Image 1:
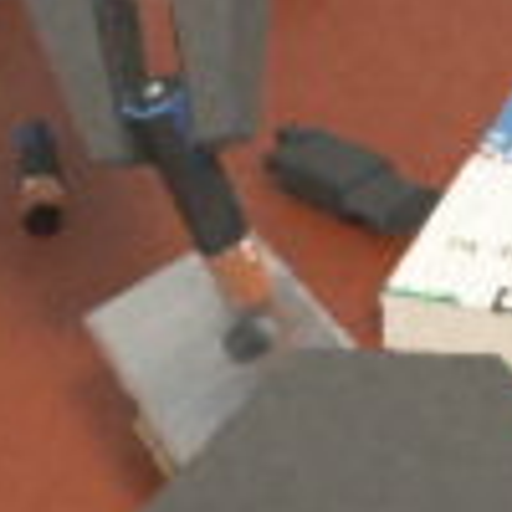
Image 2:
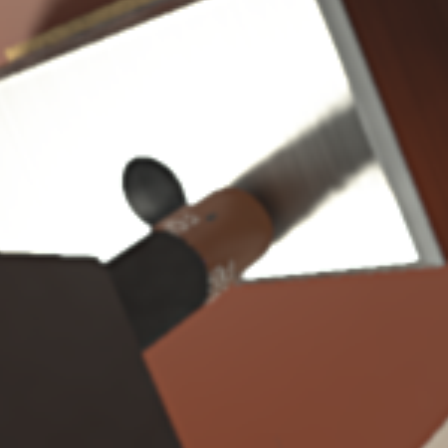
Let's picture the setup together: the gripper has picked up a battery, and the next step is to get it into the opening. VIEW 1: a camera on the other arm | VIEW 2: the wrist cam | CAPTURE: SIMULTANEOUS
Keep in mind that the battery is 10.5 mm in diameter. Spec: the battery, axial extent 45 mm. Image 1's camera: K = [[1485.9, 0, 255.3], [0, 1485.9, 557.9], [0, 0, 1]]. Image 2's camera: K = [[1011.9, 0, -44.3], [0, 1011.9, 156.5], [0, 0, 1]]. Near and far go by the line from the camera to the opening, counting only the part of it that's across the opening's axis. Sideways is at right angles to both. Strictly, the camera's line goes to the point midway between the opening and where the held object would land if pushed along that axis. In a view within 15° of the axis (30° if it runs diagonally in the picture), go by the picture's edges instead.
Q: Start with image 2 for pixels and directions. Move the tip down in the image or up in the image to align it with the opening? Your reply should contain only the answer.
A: Up
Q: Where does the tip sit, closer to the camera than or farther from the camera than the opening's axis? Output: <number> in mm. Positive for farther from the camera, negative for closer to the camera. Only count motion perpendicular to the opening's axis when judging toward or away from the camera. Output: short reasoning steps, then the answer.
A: Image 2: tip at (237, 224), opening at (153, 193)
Image 1: tip at (247, 290), opening at (247, 340)
Let g be the gap along the axis, d the offset away from image 2's camera, and s the offset downward in image 2
s ≈ 8.9 mm
In image 2 it looks -6.4 mm out along the axis: 0.72 g + 0.7 d - 0.03 s = -6.4
In image 1 it looks 8.1 mm out along the axis: 0.78 g - 0.56 d + 0.27 s = 8.1
Solving: g = 0.6 mm, d = -9.4 mm
Final answer: -9.4
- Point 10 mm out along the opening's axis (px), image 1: (227, 299)
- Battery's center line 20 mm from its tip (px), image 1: (208, 206)
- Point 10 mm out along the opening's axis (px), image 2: (104, 224)
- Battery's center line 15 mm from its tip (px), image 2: (162, 277)
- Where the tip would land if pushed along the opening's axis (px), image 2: (239, 222)
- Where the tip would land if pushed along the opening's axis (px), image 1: (249, 293)
